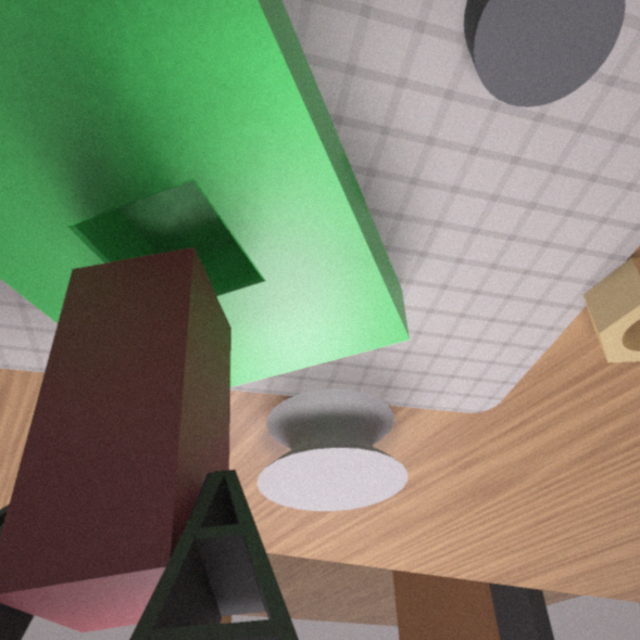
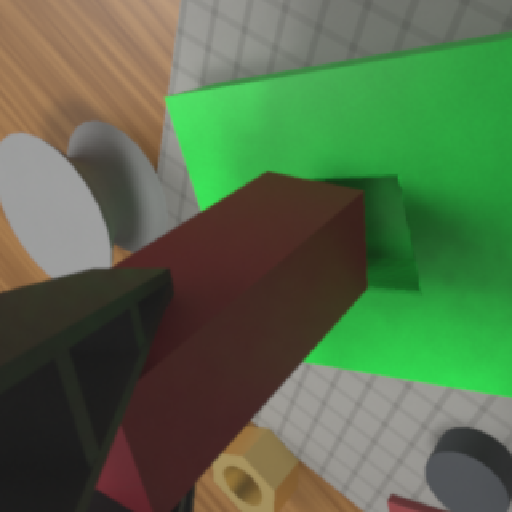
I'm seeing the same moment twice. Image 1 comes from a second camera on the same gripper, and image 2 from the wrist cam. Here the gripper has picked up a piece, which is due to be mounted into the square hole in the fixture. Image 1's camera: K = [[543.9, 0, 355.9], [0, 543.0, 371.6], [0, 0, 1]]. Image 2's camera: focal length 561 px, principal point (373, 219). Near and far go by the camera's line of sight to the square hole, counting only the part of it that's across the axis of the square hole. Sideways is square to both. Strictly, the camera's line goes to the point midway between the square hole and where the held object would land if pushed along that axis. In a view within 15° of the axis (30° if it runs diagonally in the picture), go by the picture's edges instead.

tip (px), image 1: (158, 300)
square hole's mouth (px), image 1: (173, 255)
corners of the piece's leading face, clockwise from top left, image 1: (72, 268), (194, 247), (231, 327), (128, 345)
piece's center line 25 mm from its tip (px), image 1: (147, 386)
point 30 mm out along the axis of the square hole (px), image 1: (153, 355)
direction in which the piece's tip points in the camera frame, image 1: [-0.12, -0.80, 0.59]
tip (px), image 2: (317, 229)
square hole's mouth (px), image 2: (355, 236)
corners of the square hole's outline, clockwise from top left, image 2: (294, 181), (396, 177), (419, 292), (321, 285)
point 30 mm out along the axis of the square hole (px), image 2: (285, 292)
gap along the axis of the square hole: 9.0 mm
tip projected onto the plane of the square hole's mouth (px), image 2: (337, 216)
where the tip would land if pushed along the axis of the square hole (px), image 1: (163, 274)
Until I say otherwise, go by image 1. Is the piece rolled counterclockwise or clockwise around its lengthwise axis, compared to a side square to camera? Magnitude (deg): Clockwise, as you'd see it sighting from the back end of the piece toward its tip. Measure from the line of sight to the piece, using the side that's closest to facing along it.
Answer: 27° counterclockwise
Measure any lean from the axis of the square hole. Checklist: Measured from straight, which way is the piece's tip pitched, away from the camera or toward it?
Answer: The tip is pitched 2° away from the camera.
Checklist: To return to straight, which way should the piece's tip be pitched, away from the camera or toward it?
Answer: The tip should be pitched 2° toward the camera.
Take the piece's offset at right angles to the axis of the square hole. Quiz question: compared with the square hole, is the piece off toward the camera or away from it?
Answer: Away from it
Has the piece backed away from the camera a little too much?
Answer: Yes
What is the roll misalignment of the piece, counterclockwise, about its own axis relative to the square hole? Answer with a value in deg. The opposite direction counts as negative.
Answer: -13
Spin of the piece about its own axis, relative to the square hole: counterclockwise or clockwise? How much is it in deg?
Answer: 13° clockwise
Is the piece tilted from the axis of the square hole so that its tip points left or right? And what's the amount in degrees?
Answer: 3° left
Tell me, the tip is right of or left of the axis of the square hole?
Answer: left
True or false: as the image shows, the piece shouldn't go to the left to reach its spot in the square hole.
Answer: True
